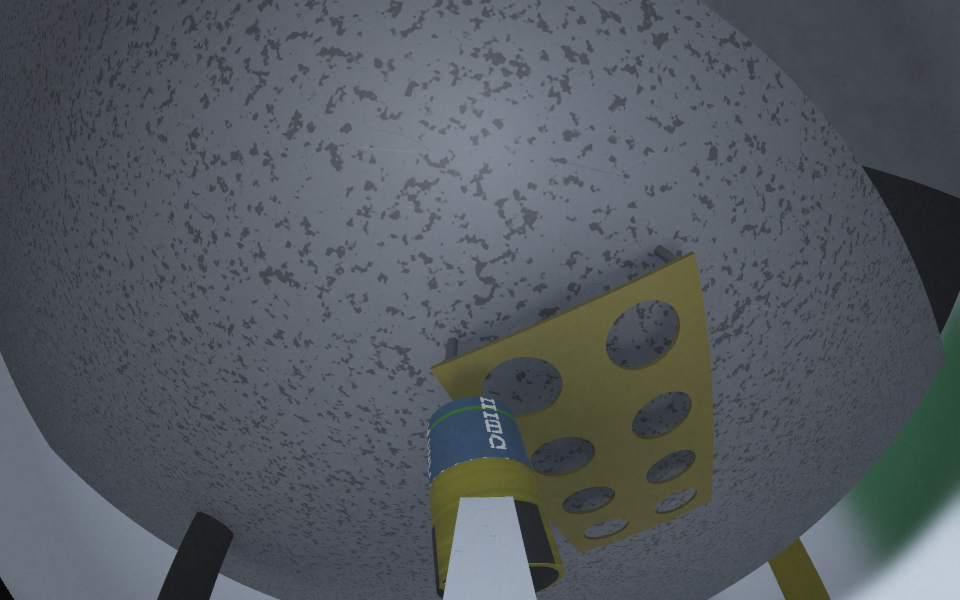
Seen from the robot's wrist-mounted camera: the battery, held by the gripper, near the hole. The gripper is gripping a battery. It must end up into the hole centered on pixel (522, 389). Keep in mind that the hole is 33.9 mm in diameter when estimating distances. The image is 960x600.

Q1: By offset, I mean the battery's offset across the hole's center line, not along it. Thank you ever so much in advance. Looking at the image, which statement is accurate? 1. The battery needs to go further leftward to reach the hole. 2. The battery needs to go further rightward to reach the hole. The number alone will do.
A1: 2
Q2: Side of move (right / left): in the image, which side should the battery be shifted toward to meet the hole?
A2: Right
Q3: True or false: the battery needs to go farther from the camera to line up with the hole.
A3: True
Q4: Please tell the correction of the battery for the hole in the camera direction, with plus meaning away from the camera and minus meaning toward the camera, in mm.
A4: +1.7 mm
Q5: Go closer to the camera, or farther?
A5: Farther.
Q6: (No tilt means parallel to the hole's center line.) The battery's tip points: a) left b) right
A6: a
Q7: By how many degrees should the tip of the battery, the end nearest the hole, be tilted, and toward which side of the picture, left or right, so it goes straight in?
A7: 8° to the right
